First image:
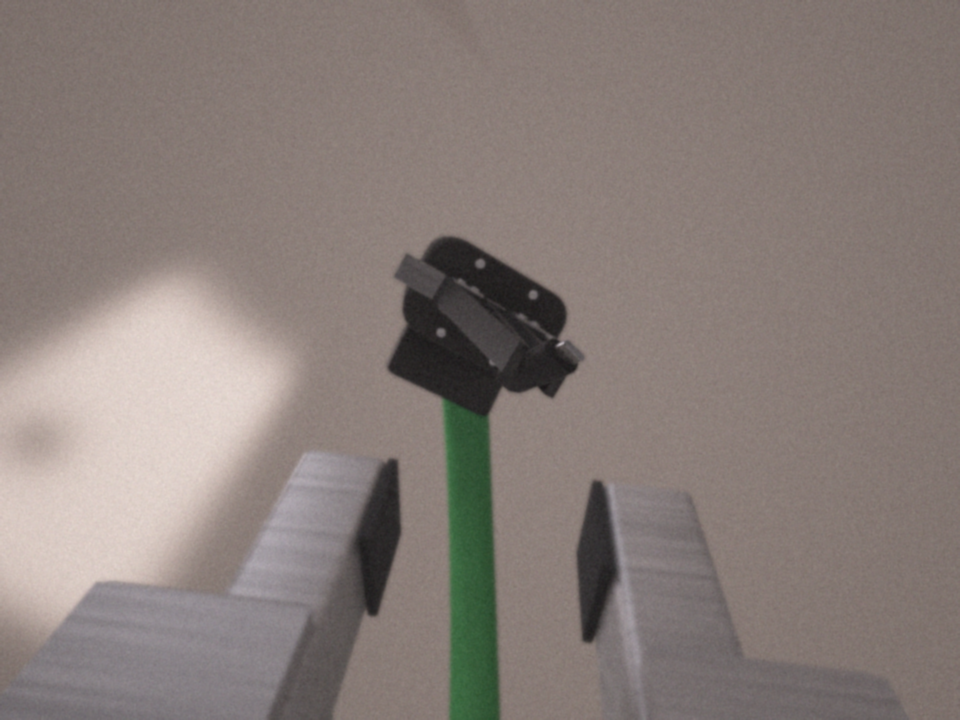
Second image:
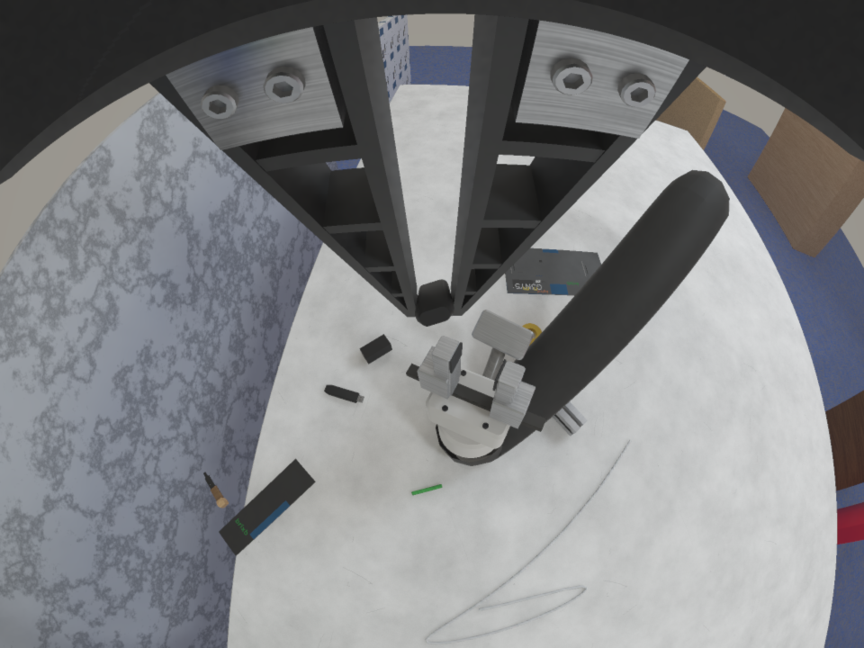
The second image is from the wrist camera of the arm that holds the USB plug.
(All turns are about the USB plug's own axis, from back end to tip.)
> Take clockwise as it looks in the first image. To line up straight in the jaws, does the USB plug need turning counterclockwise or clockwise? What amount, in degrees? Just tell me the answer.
16 deg counterclockwise
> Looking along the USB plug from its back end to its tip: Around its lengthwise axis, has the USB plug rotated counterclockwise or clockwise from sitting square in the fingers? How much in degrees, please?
16 deg counterclockwise
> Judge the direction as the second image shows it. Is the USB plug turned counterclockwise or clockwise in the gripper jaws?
Counterclockwise
